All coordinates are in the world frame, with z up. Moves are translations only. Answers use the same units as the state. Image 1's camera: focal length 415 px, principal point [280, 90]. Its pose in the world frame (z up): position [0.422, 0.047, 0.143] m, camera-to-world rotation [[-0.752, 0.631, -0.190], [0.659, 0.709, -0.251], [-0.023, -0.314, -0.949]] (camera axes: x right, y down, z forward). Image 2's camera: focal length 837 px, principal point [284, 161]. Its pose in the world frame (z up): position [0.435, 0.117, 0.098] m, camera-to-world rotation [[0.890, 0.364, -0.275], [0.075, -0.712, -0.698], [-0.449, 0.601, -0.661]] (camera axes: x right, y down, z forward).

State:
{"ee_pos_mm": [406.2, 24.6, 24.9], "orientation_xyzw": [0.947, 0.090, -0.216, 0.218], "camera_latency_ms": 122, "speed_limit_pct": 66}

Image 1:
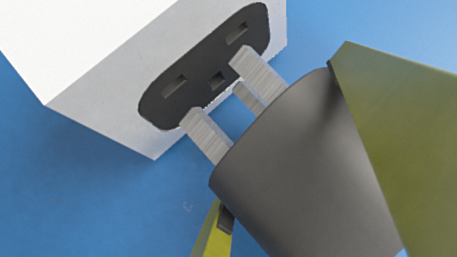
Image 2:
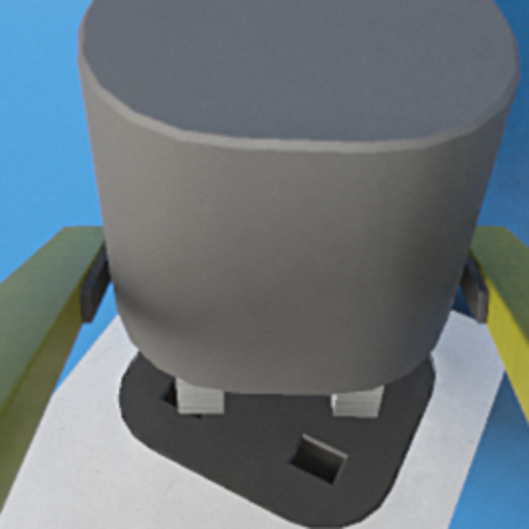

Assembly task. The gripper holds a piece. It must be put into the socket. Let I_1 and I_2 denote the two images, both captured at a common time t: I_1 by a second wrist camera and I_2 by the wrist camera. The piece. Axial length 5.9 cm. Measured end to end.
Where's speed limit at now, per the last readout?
66%

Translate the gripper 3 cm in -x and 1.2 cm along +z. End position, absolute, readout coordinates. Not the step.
[376.2, 24.6, 36.9]
